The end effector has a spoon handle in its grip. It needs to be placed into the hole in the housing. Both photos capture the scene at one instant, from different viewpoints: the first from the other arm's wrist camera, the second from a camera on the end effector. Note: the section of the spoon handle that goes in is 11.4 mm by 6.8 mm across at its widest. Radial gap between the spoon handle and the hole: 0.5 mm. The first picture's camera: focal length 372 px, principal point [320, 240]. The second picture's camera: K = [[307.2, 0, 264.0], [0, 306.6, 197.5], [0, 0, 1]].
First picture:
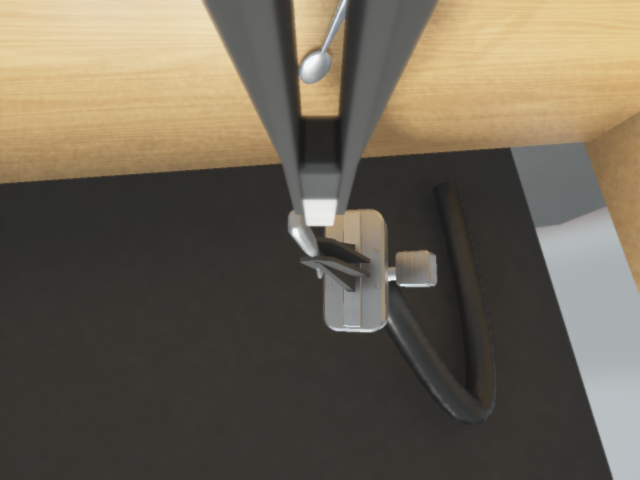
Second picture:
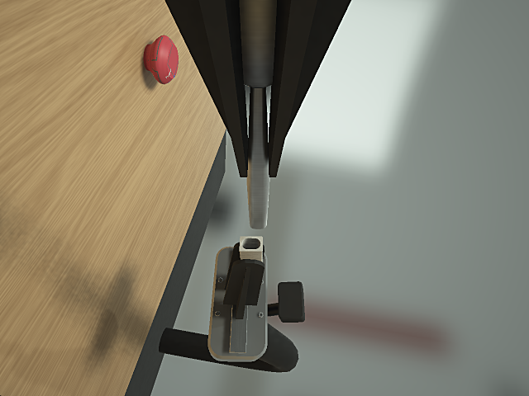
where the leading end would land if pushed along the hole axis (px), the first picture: [294, 217]
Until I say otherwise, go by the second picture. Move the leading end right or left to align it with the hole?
left
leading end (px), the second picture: [258, 226]
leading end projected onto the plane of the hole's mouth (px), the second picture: [258, 229]
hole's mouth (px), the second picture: [251, 243]
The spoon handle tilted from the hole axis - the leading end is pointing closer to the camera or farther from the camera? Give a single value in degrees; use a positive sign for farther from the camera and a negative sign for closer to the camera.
4
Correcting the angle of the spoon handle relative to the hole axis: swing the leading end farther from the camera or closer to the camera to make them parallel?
closer
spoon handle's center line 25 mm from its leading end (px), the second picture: [258, 210]
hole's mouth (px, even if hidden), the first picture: [320, 207]
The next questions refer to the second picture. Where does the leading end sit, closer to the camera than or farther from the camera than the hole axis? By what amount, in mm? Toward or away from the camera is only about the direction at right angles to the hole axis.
10 mm farther
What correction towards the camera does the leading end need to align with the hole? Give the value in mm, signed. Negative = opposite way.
10
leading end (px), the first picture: [294, 220]
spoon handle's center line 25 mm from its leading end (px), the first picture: [302, 232]
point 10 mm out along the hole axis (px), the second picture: [250, 237]
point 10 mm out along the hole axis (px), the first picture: [320, 213]
